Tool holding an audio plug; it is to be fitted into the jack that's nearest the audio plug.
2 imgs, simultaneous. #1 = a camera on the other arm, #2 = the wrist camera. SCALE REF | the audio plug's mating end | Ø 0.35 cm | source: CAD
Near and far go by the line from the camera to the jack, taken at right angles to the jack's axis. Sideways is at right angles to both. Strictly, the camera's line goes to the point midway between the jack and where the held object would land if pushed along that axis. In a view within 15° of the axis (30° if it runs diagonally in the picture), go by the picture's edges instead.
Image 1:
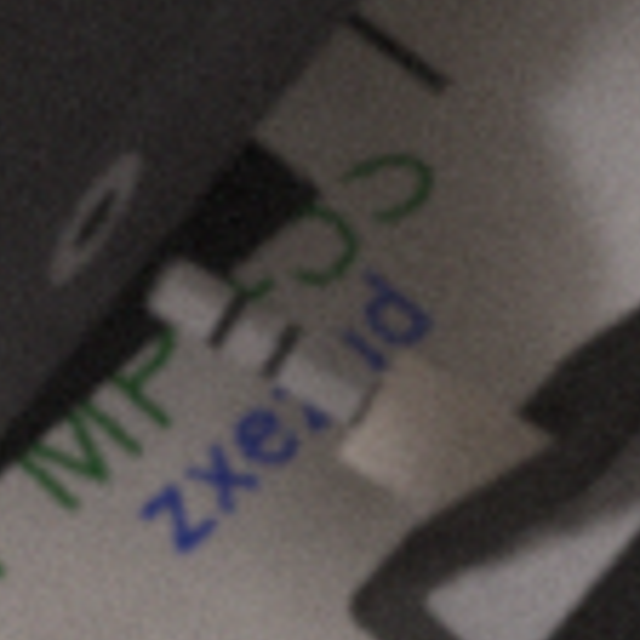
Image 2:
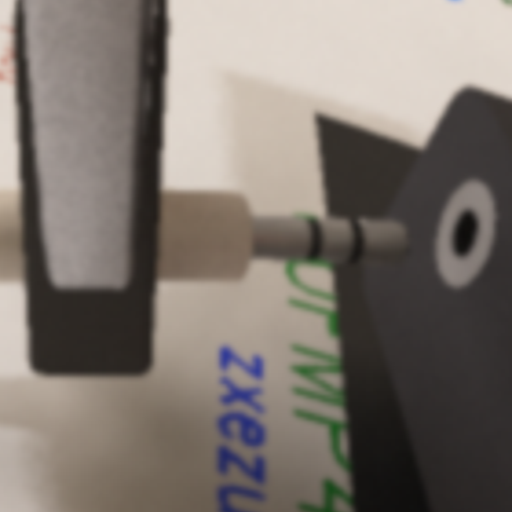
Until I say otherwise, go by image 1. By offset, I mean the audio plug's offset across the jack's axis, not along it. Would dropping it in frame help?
No
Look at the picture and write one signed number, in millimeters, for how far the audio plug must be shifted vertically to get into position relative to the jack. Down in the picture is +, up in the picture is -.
-1.1 mm
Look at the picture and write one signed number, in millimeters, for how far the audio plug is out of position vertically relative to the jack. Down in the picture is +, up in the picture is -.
+1.1 mm
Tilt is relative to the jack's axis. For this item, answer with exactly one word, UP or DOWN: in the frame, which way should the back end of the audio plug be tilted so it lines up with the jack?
DOWN
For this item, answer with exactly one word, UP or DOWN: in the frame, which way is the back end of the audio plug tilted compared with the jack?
UP
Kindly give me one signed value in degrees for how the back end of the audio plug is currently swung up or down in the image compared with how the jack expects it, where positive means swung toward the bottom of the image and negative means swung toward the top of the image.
-1.7°
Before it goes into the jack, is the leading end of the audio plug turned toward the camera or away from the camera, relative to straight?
toward
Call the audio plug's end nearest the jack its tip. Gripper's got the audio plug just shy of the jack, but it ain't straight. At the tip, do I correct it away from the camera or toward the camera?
Away
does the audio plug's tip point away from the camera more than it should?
no
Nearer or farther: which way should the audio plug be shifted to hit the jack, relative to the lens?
Nearer
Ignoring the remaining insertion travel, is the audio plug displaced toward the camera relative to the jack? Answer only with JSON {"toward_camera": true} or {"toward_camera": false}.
{"toward_camera": false}
